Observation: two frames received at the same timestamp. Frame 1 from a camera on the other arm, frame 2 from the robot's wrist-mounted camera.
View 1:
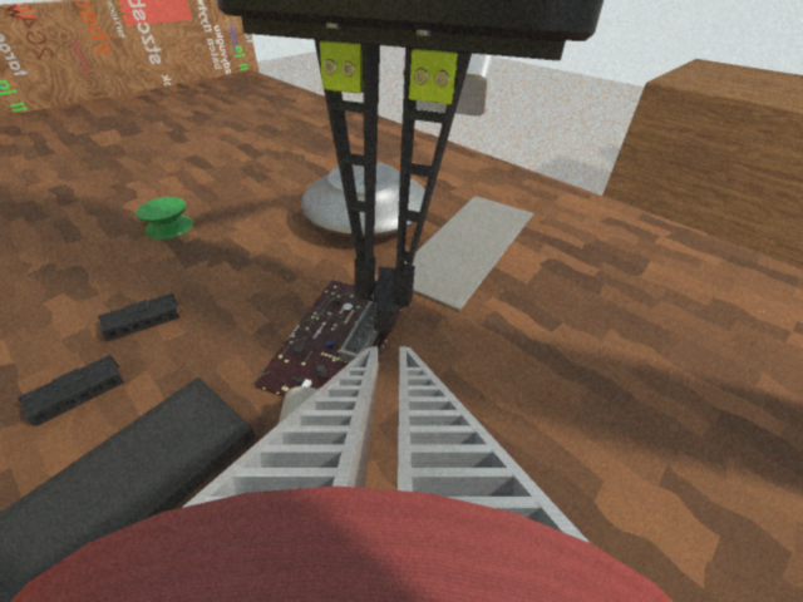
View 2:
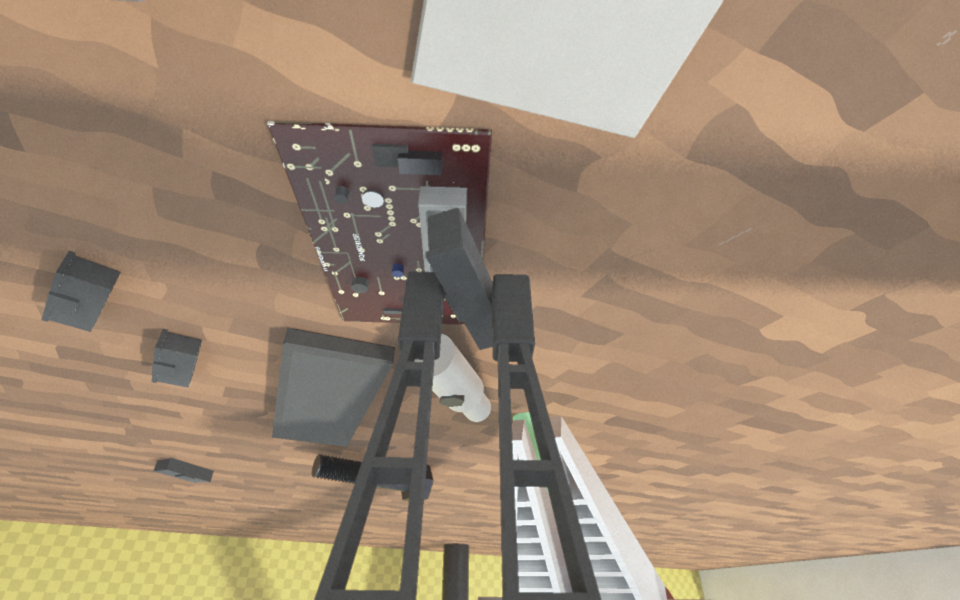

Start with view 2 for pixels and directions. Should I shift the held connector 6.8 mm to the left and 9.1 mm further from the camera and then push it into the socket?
Not yet. Swing the held connector's tail end 6 degrees to the left and 7 degrees further from the camera, pivoting on its leading end. Turn it 20 degrees clockwise, as seen from its tail end. Then make that move, and guide it straight in.

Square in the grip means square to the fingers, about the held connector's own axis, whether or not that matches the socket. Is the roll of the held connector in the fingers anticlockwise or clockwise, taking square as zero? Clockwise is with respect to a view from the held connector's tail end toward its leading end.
Anticlockwise
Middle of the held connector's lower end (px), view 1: (382, 308)
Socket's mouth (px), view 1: (365, 326)
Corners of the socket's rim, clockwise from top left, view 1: (371, 303), (385, 306), (358, 354), (343, 349)
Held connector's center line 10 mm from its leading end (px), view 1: (384, 295)
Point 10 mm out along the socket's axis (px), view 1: (364, 314)
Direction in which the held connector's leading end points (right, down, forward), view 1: [-0.15, 0.78, 0.60]
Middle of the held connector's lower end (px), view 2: (467, 262)
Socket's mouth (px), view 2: (444, 257)
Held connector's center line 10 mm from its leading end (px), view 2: (470, 289)
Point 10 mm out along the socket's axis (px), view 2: (442, 284)
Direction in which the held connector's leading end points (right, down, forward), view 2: [-0.10, -0.76, 0.65]
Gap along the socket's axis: 8.8 mm
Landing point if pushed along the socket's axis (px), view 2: (468, 238)
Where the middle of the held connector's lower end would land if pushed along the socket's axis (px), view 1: (382, 319)

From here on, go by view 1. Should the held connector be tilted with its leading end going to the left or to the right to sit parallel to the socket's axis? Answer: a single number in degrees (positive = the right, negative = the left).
8

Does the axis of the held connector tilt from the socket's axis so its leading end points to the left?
Yes
